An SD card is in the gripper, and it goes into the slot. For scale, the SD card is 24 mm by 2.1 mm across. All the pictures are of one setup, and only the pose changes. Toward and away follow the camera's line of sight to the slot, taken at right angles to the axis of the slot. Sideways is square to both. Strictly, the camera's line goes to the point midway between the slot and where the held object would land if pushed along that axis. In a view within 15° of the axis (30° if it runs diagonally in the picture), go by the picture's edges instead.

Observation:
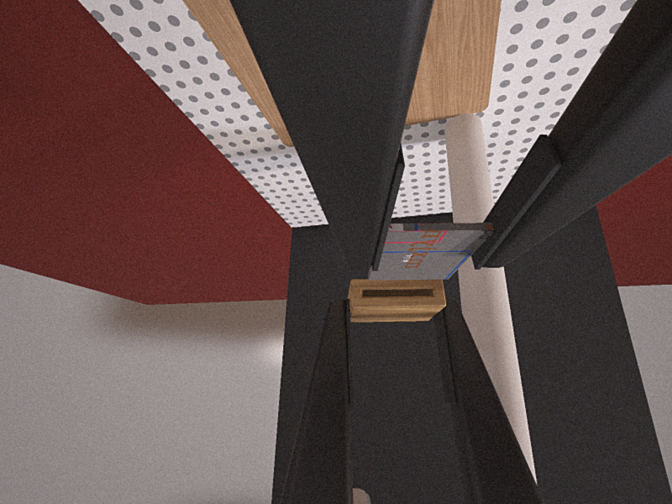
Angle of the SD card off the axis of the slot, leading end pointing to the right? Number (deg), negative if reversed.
0
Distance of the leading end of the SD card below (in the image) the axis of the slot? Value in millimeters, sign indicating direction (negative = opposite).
0.0

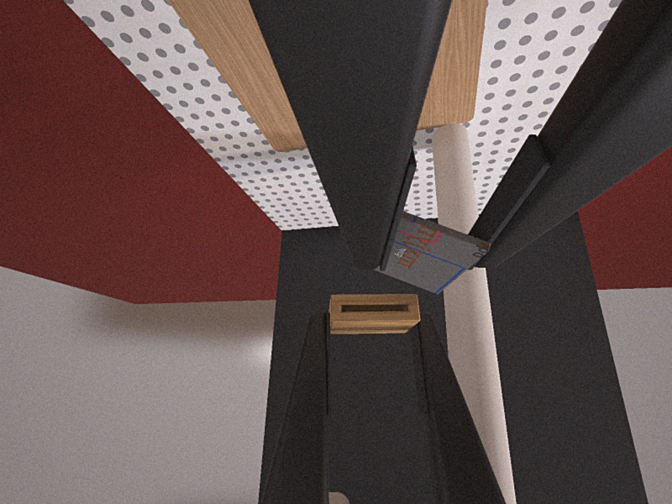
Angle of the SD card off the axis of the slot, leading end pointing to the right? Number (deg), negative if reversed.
-2
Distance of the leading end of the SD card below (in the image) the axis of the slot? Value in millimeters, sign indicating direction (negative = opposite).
-2.9

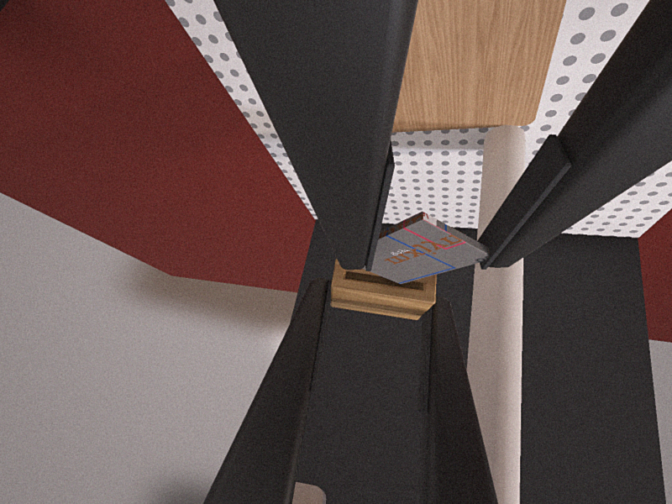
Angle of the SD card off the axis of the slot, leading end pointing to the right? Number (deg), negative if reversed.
-31

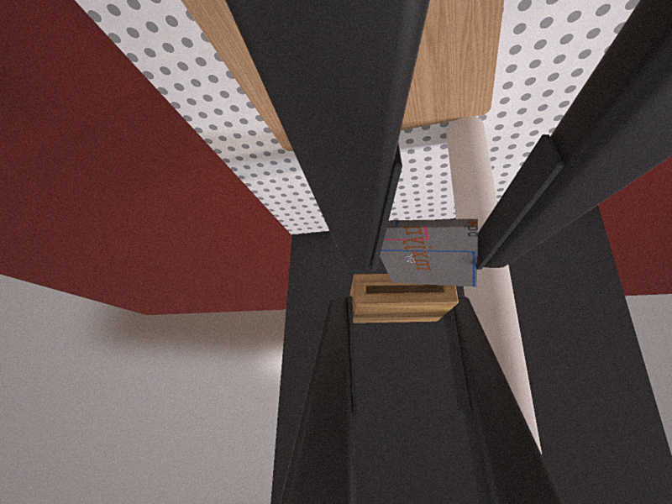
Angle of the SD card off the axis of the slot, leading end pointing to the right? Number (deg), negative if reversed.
20
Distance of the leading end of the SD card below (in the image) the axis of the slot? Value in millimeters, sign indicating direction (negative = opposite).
0.1

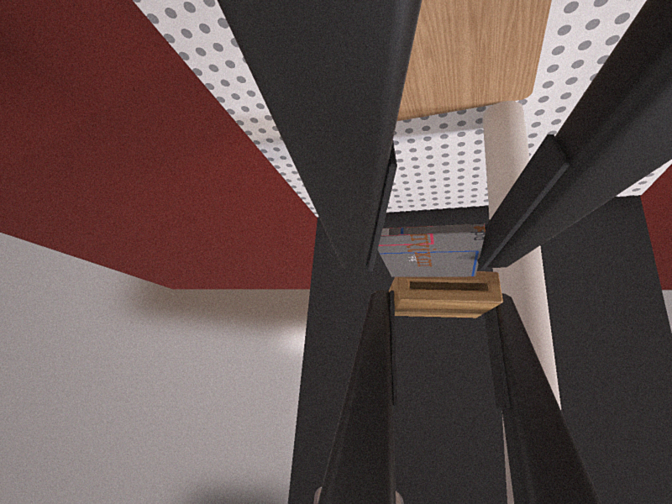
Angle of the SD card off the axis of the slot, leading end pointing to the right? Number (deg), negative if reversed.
16
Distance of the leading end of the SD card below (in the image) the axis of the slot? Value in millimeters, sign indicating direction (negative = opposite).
-1.8

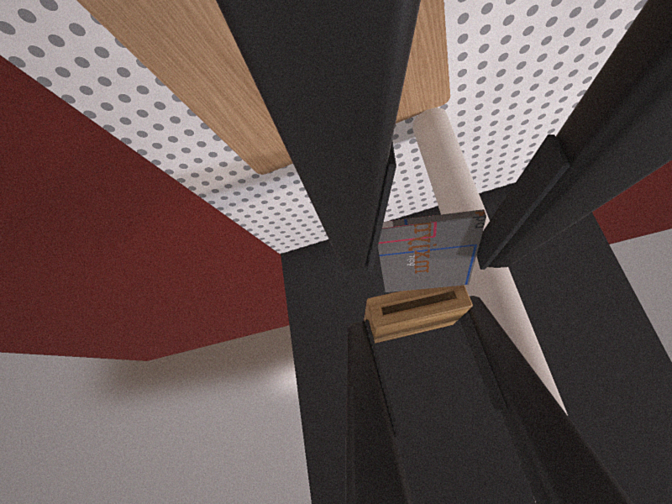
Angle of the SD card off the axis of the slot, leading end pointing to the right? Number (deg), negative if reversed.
12
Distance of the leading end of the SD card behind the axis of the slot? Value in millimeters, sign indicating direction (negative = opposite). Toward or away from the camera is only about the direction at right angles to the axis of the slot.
1.9
